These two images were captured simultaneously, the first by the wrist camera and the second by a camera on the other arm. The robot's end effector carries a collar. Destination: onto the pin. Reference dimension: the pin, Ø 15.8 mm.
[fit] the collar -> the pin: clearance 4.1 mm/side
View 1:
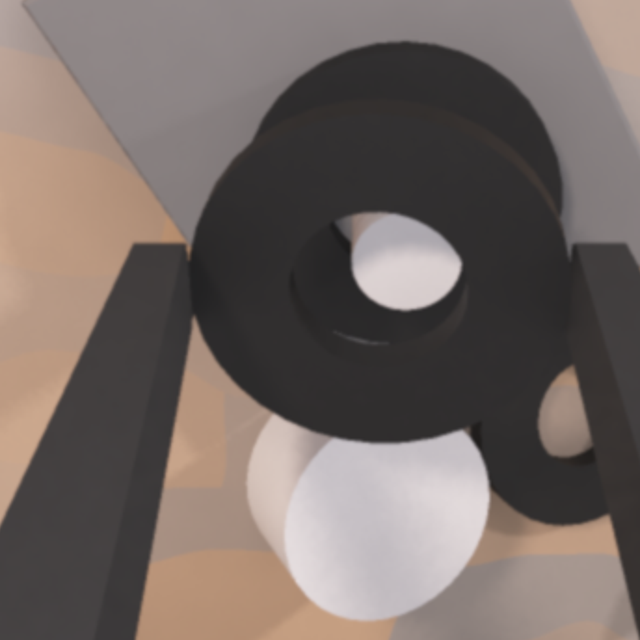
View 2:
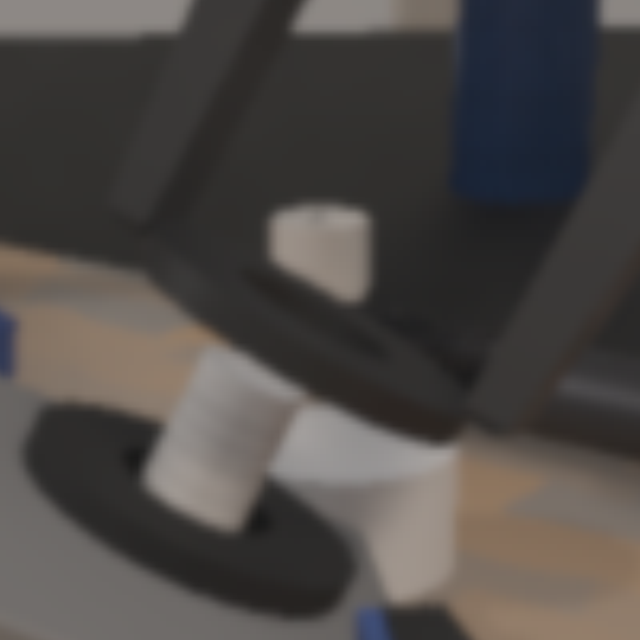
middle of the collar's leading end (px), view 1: (379, 272)
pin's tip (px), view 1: (406, 262)
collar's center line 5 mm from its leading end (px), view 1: (378, 290)
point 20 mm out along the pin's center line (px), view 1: (413, 333)
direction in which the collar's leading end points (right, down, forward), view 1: [0.06, -0.47, 0.88]
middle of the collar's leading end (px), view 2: (296, 346)
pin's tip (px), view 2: (255, 373)
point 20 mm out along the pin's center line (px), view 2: (318, 248)
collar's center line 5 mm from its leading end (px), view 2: (314, 316)
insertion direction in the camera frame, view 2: [-0.42, 0.88, 0.23]
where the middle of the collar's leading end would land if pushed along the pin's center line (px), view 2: (274, 388)
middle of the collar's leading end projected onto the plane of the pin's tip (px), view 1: (378, 249)
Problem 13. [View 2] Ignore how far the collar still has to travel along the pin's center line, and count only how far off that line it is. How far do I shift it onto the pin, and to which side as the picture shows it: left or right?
3.4 mm to the left
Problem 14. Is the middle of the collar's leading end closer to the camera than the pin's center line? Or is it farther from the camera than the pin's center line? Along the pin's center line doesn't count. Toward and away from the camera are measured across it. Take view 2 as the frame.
closer
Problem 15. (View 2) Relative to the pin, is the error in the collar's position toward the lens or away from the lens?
Toward the lens
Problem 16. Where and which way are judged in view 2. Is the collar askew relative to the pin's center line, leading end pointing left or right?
left
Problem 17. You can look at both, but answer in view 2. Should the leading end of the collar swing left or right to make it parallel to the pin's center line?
right
